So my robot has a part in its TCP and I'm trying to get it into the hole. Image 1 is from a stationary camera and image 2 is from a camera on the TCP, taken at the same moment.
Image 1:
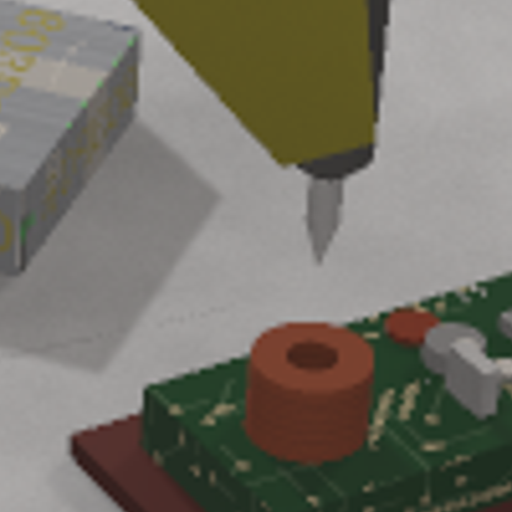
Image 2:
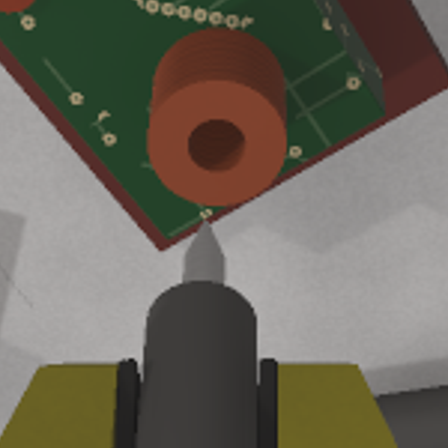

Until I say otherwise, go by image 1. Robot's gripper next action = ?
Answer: It's lined up and straight, so push it straight in.
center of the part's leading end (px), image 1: (318, 262)
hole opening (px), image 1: (312, 356)
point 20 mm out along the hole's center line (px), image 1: (325, 224)
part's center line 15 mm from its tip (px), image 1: (328, 161)
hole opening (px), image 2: (216, 146)
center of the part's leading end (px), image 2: (206, 223)
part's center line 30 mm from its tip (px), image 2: (197, 424)
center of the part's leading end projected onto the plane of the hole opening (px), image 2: (209, 148)
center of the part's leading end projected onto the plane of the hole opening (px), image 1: (309, 352)
